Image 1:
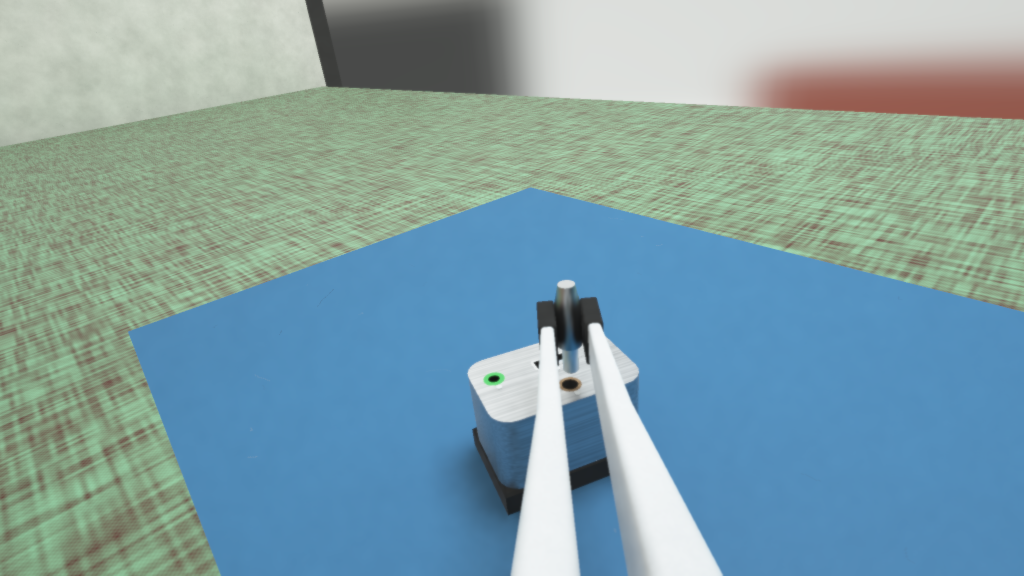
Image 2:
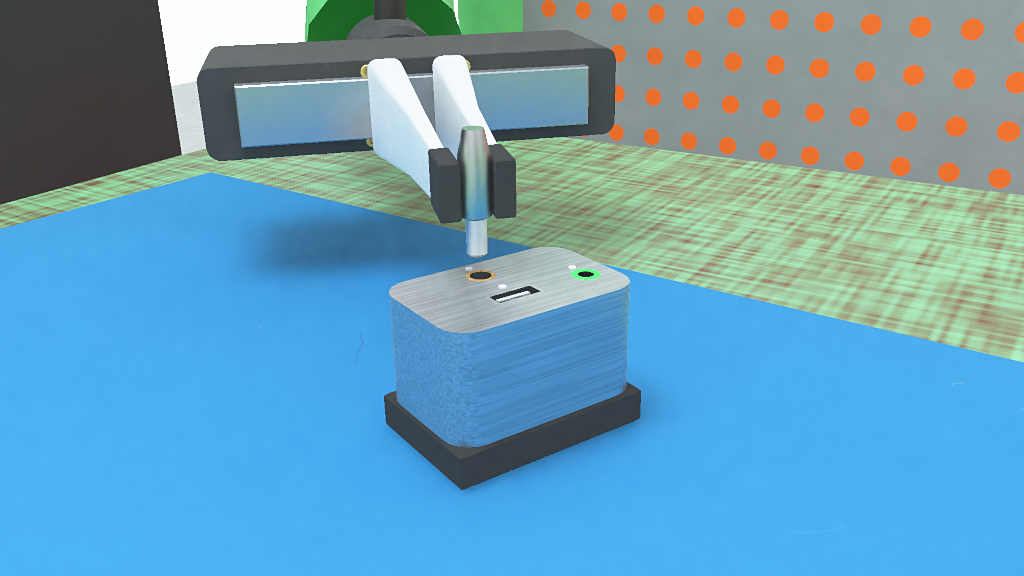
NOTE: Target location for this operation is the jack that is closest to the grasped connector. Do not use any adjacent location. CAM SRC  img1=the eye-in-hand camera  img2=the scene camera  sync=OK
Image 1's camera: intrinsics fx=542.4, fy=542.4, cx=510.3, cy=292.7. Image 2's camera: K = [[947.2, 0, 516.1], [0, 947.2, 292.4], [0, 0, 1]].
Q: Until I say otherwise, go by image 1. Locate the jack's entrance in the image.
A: [570, 384]
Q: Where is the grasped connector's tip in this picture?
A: [571, 370]
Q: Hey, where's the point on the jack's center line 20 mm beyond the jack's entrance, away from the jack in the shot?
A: [567, 335]
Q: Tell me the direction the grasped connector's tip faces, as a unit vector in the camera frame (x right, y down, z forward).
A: [0.10, 0.88, 0.47]
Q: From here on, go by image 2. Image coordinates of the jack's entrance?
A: [480, 275]
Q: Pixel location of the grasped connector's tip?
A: [477, 254]
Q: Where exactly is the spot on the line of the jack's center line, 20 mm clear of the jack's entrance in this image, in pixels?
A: [478, 202]
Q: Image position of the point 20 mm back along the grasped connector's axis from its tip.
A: [474, 180]
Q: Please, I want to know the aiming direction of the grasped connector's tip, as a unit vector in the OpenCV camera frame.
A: [0.02, 0.92, 0.38]
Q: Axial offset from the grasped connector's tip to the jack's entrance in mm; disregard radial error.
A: 6 mm
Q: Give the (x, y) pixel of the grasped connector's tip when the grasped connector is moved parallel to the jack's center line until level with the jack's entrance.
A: [478, 276]
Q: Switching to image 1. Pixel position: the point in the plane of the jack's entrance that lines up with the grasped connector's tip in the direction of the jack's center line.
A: [572, 384]
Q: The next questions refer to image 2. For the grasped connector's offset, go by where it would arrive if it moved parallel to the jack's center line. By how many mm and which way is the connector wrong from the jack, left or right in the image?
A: 1 mm left
